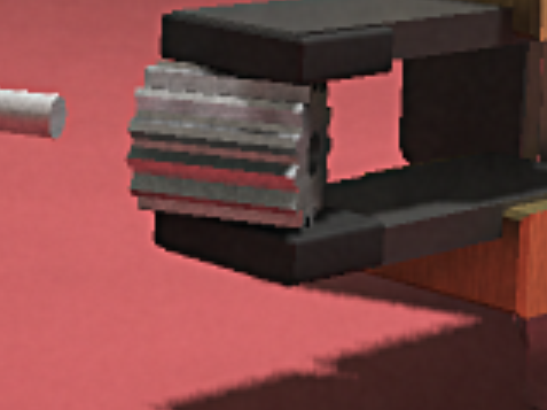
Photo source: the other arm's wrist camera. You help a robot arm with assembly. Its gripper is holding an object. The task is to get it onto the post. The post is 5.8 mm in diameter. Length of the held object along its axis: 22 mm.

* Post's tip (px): (57, 117)
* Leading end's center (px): (151, 135)
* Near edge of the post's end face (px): (49, 116)
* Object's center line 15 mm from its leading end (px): (258, 147)
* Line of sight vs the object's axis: 72°
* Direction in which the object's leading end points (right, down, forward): [-0.92, -0.07, 0.39]
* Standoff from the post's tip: 11 mm
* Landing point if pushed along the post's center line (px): (78, 126)

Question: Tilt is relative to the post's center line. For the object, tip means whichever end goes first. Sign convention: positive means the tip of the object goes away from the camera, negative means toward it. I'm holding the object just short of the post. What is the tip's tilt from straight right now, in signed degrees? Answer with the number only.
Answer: -3

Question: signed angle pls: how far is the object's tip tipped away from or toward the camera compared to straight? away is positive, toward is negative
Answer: -3°

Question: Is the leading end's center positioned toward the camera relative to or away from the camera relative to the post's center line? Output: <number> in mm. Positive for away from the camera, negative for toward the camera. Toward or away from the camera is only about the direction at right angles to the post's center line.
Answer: 8

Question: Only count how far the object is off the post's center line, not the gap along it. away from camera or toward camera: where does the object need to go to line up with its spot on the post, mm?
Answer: toward camera, 8 mm
